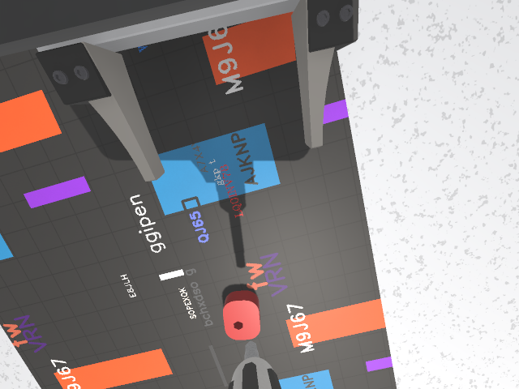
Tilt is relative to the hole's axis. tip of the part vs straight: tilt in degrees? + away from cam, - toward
+35°
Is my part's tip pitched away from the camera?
Yes.
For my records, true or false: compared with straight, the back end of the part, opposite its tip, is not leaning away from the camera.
True
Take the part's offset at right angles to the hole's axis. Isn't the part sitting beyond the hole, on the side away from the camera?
No
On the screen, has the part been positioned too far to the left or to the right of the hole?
It has been positioned too far to the right.
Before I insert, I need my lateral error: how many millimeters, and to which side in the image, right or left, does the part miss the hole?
8.6 mm, right
